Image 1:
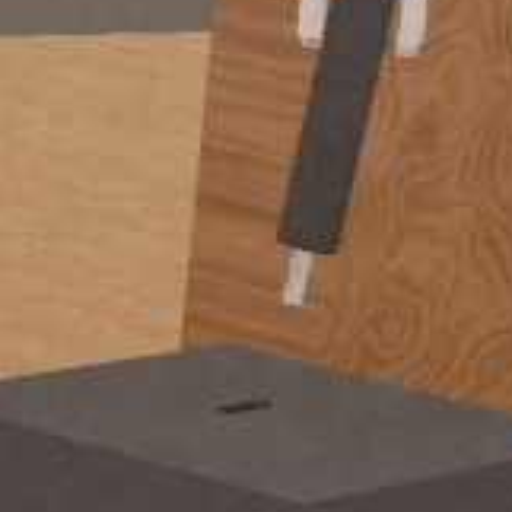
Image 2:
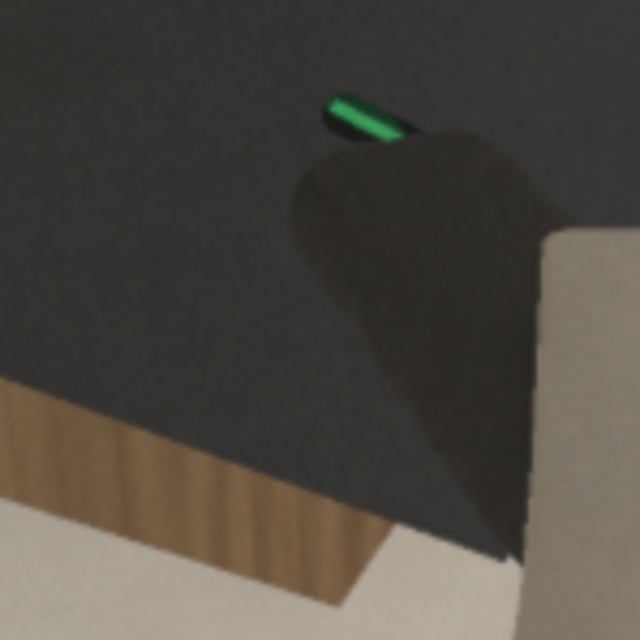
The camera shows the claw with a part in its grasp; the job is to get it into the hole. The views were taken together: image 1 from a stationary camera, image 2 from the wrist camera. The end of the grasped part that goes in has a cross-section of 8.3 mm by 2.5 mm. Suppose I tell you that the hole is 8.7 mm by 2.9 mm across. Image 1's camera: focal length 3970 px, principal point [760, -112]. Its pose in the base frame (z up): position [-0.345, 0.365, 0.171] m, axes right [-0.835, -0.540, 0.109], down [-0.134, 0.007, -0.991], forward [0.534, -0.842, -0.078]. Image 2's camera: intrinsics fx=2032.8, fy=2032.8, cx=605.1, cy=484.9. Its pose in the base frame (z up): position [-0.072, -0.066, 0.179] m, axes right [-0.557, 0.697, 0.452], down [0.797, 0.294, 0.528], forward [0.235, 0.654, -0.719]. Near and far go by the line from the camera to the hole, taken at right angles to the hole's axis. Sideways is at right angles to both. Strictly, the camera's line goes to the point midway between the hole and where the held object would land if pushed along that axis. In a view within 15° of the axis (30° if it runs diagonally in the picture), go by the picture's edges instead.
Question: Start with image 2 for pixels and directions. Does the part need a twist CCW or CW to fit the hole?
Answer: It needs a 39° twist CW.
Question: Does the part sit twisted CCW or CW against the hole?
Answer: It sits twisted 39° CCW.
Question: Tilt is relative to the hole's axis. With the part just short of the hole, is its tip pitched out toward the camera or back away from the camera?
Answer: Back away from the camera
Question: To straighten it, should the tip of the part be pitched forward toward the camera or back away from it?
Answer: The tip should be pitched forward toward the camera.
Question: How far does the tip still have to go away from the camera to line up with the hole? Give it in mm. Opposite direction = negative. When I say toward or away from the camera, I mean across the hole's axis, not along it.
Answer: +6.6
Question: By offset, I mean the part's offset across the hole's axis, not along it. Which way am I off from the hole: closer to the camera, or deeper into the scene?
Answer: Closer to the camera.
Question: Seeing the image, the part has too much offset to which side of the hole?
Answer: The left
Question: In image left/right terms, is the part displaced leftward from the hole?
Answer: Yes
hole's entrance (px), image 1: [243, 407]
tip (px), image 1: [292, 303]
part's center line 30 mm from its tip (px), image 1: [349, 58]
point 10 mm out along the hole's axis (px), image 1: [252, 324]
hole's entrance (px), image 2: [378, 131]
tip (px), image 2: [367, 162]
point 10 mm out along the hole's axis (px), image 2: [439, 197]
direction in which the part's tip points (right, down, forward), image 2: [-0.36, -0.44, 0.82]
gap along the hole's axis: 11.9 mm
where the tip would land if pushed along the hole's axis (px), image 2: [296, 82]
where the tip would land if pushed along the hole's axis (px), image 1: [282, 401]
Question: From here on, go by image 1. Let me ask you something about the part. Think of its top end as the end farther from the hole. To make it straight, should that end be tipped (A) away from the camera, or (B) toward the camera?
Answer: B
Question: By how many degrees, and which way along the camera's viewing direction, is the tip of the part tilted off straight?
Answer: 5° toward the camera
